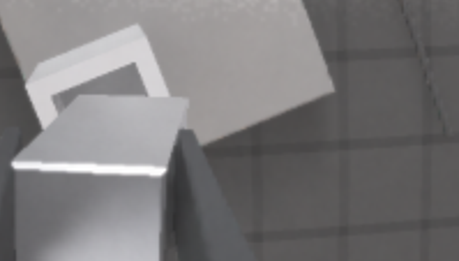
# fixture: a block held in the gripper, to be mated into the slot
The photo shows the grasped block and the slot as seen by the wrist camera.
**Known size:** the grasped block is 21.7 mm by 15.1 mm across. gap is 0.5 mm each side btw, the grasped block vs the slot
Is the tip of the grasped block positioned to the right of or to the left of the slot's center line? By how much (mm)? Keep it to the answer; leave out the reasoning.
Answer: Right, 5.5 mm
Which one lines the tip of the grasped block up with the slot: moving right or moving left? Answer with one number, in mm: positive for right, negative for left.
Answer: -5.5
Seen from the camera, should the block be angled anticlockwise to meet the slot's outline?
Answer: Yes
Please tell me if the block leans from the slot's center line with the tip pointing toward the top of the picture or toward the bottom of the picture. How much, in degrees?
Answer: Up, 1°
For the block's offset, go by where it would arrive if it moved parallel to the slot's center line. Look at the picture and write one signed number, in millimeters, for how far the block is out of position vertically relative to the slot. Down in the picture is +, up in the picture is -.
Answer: -2.0 mm
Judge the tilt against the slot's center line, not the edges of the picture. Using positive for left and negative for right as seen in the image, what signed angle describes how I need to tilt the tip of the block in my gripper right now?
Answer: 8°
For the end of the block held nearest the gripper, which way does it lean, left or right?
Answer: left
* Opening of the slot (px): (104,108)
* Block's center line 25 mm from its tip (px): (118,160)
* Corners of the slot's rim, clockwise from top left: (50,95), (135,61), (159,121), (74,155)
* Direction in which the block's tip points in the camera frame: [0.16, -0.16, 0.97]
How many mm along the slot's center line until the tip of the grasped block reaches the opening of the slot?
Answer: Can't tell exactly from nearly end-on: roughly 31 to 55 mm. A look from the side would settle it.
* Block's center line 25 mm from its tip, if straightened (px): (137,157)
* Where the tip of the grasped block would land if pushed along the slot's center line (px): (127,100)
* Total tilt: 8°
